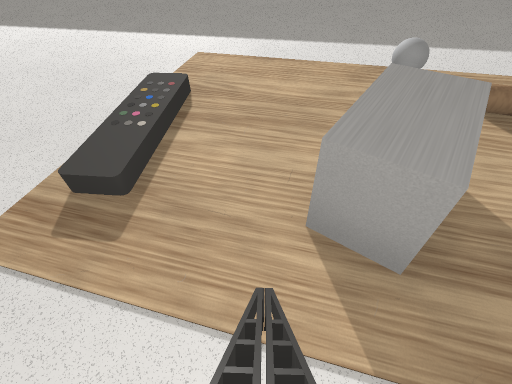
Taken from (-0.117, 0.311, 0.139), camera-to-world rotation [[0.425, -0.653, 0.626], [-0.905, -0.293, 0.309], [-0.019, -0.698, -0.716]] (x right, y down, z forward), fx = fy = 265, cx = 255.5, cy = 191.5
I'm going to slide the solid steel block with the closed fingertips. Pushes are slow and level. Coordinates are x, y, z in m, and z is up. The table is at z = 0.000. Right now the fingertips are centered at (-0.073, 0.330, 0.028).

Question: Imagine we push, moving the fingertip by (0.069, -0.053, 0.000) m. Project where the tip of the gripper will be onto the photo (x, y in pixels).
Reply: (409, 218)

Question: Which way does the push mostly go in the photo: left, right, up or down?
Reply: right

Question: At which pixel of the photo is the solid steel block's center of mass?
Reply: (395, 156)

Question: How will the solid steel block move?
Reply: It slides, and turns counterclockwise by about 10° (seen from above).

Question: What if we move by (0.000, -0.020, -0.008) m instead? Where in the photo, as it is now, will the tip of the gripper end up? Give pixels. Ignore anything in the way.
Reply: (307, 321)
